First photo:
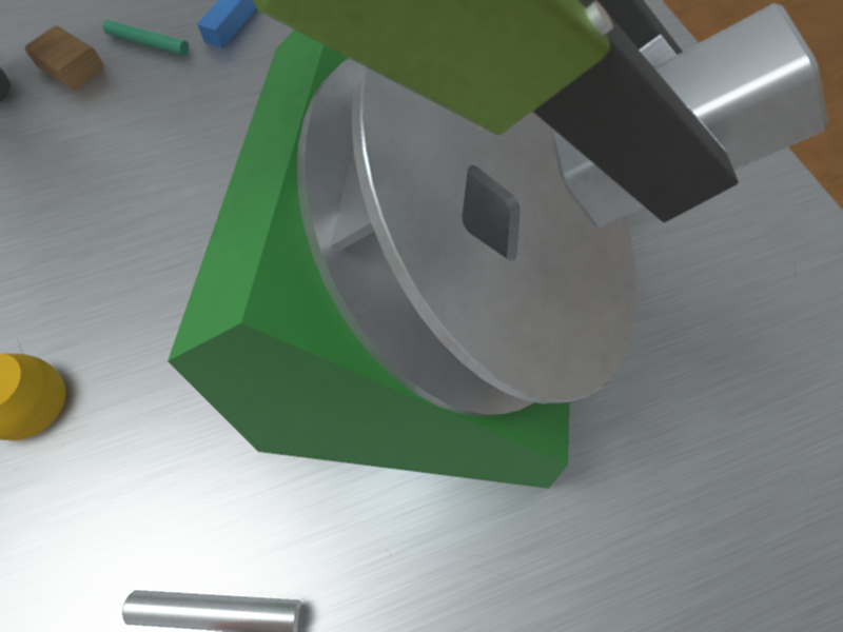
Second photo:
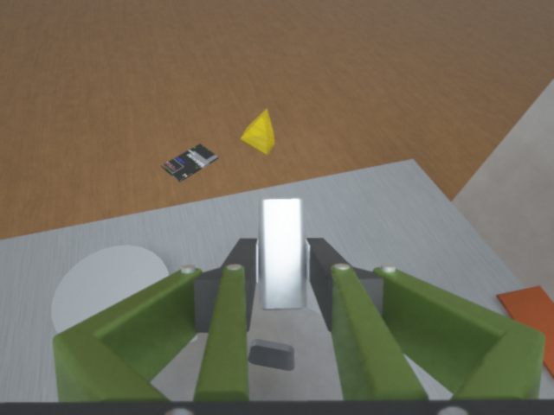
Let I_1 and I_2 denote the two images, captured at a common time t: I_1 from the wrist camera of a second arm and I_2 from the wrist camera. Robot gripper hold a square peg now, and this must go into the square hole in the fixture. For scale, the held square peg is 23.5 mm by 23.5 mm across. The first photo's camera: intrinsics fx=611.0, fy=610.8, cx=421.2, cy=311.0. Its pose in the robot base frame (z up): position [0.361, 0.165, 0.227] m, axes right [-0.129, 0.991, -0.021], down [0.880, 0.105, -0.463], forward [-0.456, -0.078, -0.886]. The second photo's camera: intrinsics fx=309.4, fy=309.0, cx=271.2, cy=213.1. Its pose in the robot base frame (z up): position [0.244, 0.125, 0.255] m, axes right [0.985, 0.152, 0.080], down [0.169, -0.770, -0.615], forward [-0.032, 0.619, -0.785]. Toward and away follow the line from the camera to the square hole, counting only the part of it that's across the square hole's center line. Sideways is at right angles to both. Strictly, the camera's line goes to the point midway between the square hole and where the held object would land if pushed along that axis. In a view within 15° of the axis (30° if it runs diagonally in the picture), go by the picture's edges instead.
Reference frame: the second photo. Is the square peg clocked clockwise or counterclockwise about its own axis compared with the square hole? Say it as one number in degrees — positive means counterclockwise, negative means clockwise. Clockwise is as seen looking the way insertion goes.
3
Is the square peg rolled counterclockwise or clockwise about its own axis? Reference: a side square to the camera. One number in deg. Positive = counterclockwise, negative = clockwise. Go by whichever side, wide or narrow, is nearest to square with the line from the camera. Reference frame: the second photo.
3
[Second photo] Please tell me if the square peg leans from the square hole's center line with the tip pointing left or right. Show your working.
Tip at (282, 305)
50 mm back along its center line: (280, 209)
If it were straight, that would be at (299, 211)
The difference has a component of 19.5 px left
At about 1.95 px/mm, that's 19.5 / 1.95 = 10.0 mm
Its tail end leans asin(10.0 / 50) = 12° that way, so its tip points right
=> Right
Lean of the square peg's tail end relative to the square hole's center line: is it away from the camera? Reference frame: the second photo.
Yes
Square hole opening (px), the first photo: (492, 213)
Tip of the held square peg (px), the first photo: (572, 177)
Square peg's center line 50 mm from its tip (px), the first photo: (780, 77)
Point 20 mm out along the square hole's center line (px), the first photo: (548, 185)
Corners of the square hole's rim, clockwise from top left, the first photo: (468, 160), (520, 200), (516, 265), (460, 227)
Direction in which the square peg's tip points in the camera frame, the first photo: [-0.81, 0.34, 0.47]
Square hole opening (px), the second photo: (272, 353)
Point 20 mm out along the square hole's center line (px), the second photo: (278, 318)
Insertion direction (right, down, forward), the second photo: [-0.16, 0.98, 0.13]
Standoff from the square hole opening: 27.8 mm
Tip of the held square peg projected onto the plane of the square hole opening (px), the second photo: (274, 354)
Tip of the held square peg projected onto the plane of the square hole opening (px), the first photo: (492, 215)
